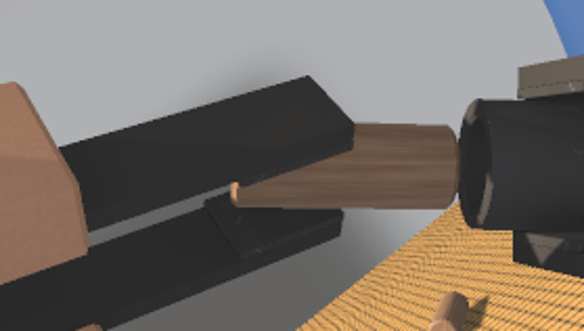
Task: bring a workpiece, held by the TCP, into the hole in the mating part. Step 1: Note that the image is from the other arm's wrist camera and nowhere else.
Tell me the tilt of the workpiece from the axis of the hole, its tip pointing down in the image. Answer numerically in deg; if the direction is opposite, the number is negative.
0

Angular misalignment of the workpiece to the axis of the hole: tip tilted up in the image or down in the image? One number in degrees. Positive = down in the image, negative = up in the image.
0

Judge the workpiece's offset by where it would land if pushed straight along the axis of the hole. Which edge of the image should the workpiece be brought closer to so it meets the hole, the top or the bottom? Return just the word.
top

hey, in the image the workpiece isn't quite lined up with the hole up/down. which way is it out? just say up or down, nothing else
down

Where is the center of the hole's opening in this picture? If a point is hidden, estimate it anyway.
[472, 164]

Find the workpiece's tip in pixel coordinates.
[450, 167]

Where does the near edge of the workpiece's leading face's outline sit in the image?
[459, 167]

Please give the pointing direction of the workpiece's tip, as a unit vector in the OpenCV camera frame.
[0.99, 0.01, 0.15]

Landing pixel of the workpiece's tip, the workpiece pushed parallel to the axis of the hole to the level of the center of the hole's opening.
[473, 168]

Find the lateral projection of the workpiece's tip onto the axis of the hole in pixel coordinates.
[449, 164]
